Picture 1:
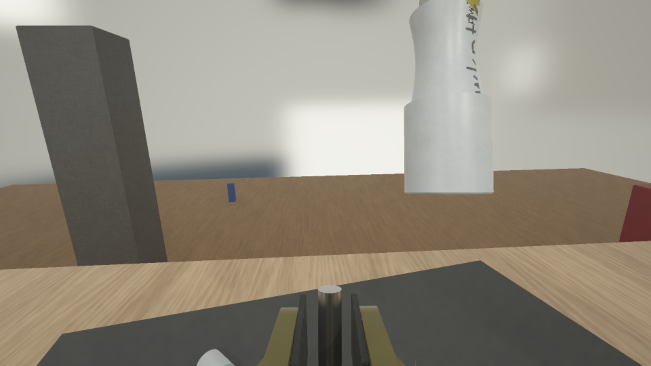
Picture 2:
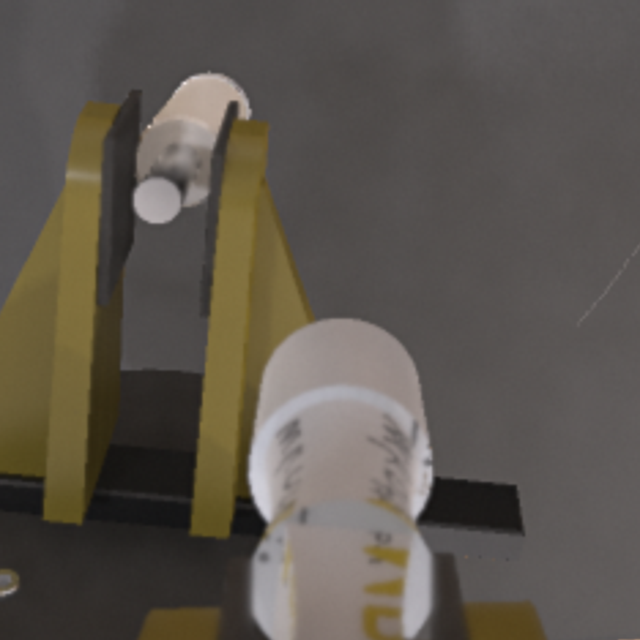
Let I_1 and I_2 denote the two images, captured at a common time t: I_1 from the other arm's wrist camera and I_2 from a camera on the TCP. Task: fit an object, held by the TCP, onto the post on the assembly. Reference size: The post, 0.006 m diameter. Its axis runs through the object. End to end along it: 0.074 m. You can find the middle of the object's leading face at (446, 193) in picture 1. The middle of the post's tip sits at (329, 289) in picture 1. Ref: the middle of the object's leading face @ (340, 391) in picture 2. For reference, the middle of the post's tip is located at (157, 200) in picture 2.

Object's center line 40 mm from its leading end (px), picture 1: (444, 7)
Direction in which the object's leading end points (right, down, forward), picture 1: [0.00, 1.00, -0.02]
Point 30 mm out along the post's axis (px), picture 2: (114, 272)
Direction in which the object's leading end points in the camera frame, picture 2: [-0.04, -0.20, 0.98]
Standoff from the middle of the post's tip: 24 mm
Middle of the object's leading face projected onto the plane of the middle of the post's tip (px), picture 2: (339, 316)
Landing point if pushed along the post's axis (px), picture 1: (447, 308)
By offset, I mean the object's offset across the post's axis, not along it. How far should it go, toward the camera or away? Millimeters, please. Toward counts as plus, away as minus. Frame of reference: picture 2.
+10 mm
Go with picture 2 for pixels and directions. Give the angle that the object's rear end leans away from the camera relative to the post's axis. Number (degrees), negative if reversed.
0.0
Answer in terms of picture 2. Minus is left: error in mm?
26 mm
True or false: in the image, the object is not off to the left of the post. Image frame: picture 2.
True
